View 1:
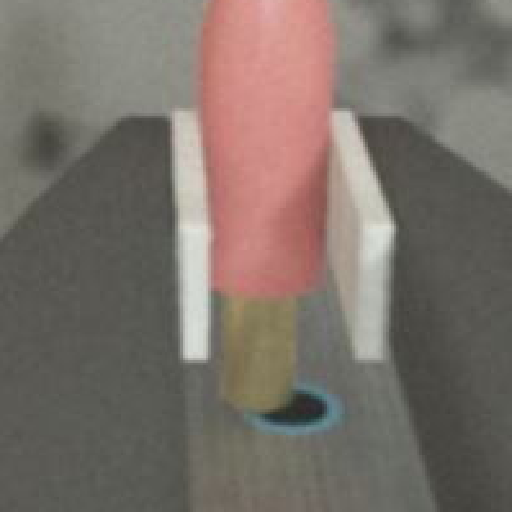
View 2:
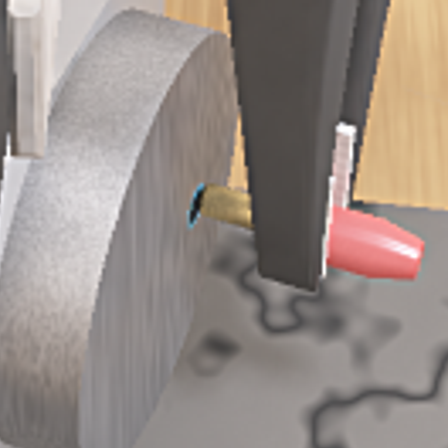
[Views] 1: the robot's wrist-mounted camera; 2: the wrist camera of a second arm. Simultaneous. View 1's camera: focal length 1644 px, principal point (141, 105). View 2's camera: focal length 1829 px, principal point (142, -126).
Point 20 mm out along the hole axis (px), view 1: (298, 161)
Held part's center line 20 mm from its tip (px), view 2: (320, 232)
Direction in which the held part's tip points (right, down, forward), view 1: [0.00, 0.94, 0.33]

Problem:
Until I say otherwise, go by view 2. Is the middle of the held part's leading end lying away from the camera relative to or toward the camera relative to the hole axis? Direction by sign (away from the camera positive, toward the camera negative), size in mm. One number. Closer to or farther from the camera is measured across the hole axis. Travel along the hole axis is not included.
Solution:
2.0

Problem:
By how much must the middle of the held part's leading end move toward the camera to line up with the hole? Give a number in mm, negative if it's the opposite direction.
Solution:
2.0
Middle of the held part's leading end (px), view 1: (257, 402)
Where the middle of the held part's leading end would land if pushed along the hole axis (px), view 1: (257, 404)
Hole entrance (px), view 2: (195, 206)

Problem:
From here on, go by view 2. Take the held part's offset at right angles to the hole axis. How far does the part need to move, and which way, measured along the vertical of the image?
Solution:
1.5 mm toward the bottom

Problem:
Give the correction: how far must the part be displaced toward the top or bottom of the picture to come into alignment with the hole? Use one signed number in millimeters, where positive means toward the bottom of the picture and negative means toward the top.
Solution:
+1.5 mm
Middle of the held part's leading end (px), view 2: (201, 197)
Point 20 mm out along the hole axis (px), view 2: (315, 241)
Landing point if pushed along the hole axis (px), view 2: (200, 197)
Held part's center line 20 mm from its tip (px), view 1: (263, 156)
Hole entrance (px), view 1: (290, 407)

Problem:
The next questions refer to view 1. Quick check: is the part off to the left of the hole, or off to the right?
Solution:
It's off to the left.
